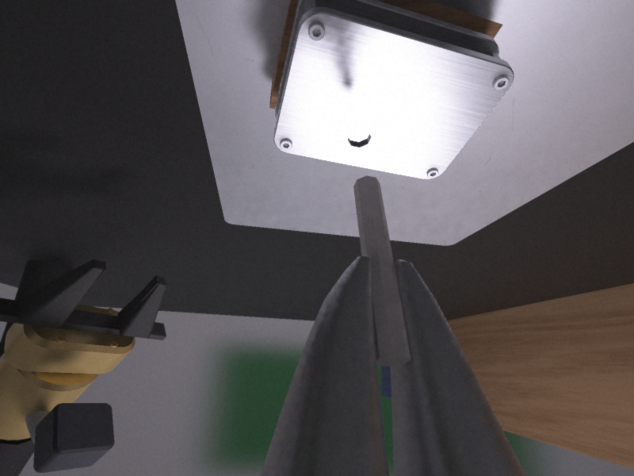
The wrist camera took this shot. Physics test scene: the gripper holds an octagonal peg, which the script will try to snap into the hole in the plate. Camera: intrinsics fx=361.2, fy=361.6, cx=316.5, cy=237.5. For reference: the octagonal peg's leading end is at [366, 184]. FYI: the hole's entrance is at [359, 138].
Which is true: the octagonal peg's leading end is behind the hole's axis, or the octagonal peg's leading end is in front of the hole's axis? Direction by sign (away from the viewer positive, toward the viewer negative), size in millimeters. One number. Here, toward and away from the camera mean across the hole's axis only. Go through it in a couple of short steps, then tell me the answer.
Tip at [366, 184], hole at [359, 138]
Gap along the axis ≈ 27.5 mm
Pushed straight in, it lands at [359, 134]
Its miss has a component of 4.0 px toward the viewer
Scale that way ≈ 1.94 px/mm
Offset = 4.0 / 1.94 = 2.1 mm
Answer: -2.1
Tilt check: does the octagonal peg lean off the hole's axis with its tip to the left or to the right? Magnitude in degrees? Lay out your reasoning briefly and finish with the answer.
Tip at [366, 184]
50 mm back along its center line: [385, 315]
If it were straight, that would be at [385, 316]
The difference has a component of 0.4 px to the right
At about 3.6 px/mm, that's 0.4 / 3.6 = 0.1 mm
Its back end leans asin(0.1 / 50) = 0° that way
Answer: 0°
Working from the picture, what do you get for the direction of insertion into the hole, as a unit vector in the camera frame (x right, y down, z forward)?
[-0.03, -0.82, 0.57]
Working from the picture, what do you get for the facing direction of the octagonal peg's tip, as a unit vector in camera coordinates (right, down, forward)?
[-0.03, -0.82, 0.57]
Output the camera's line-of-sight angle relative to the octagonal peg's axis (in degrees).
48°
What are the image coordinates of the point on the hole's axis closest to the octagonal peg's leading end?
[366, 188]
